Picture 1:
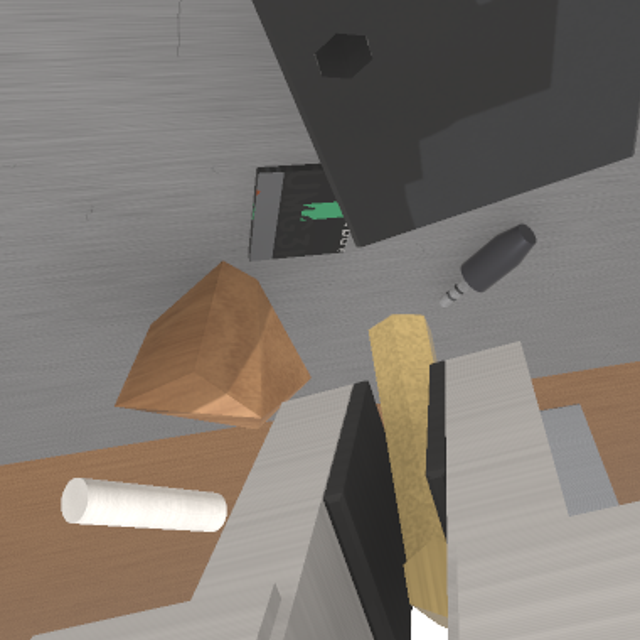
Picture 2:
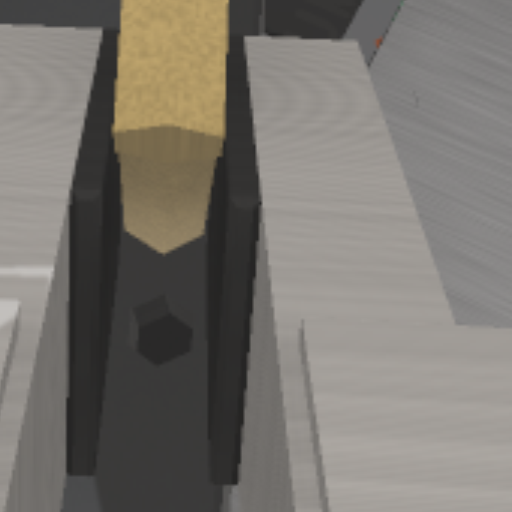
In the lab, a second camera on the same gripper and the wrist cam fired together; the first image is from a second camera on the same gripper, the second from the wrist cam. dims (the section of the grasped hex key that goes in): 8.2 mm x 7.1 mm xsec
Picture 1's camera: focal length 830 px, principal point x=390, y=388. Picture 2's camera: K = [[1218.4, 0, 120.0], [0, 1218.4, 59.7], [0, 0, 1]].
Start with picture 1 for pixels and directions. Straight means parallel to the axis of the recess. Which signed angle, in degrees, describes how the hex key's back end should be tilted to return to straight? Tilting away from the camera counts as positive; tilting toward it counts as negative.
+3°

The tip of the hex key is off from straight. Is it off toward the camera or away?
away

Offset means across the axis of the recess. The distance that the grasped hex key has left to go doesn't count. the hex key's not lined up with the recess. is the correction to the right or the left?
to the right

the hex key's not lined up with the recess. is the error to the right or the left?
to the left

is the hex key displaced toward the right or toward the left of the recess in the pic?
toward the left

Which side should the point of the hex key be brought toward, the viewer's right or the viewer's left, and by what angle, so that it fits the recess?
The viewer's left, 5°

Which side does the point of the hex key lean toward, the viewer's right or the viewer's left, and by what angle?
The viewer's right, 5°

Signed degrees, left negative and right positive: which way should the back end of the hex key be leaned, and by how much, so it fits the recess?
+5°

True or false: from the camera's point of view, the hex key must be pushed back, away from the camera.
False

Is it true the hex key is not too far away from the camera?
No
